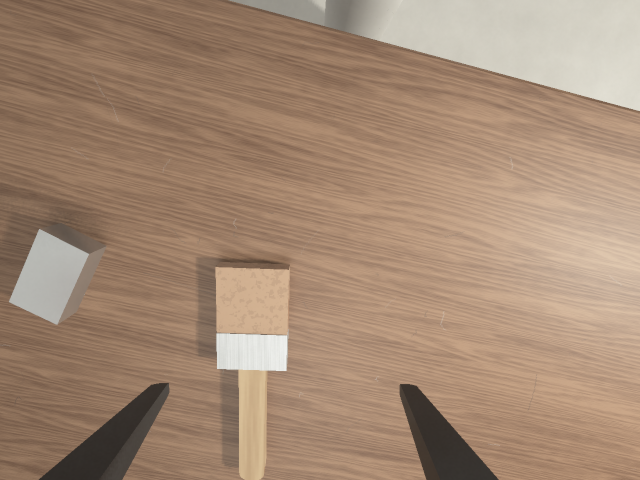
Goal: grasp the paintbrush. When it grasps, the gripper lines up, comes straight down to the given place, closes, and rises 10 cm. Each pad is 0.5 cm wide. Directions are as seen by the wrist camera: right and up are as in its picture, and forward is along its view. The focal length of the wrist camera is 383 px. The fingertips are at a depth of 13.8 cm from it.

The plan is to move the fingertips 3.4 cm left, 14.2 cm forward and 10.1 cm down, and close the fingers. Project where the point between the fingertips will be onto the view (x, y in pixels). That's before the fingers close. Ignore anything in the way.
(256, 451)

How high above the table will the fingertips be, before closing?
0.6 cm

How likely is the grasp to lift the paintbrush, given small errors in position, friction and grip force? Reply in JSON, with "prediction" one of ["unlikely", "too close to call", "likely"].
{"prediction": "likely"}

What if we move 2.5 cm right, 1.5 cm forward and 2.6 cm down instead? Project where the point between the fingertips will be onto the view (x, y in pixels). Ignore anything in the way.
(350, 440)
